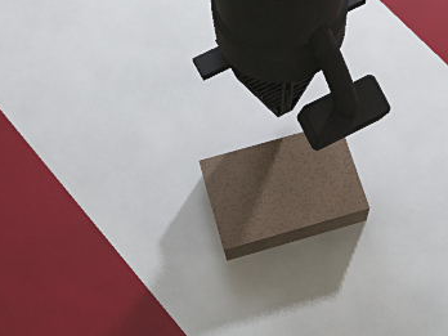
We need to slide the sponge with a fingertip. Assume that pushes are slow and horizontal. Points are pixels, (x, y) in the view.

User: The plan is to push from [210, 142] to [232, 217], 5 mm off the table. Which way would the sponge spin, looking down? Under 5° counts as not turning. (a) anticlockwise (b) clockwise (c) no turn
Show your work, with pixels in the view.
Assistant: In the view, it goes mostly down.
The center of mass is at [283, 190]. Projected to the push's height, it's at [283, 195].
The push's line passes left of the center of mass.
Pushing down, left of the center of mass, turns it counterclockwise.
Answer: a
